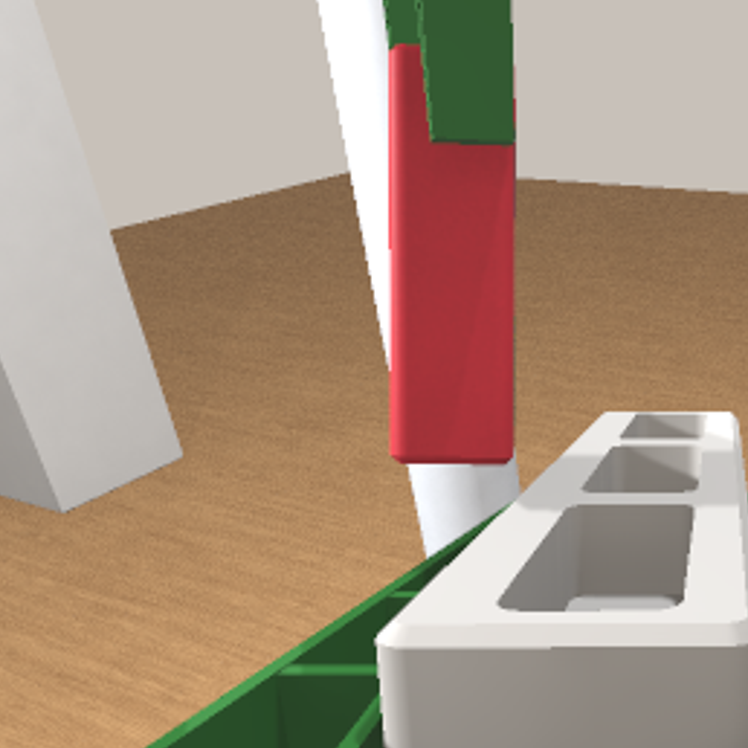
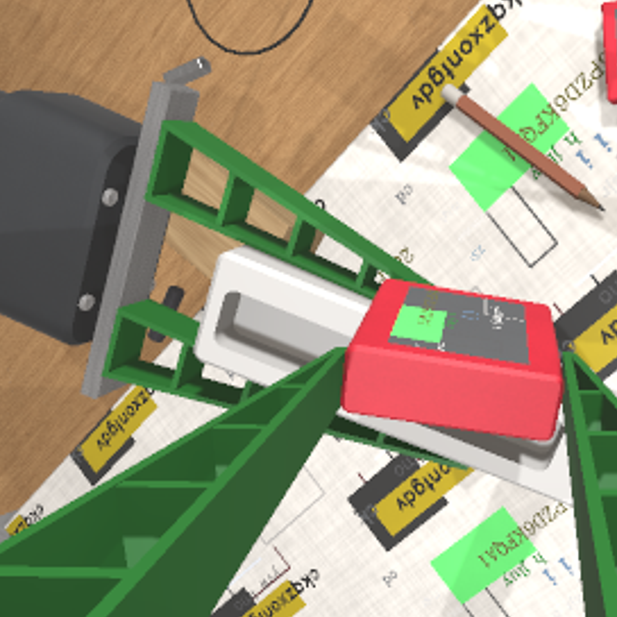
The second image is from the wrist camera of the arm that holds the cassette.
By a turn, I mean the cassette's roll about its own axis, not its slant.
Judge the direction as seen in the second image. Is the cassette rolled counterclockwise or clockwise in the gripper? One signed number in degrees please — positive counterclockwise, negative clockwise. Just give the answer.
-9
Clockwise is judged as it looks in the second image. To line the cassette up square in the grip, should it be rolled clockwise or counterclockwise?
Counterclockwise
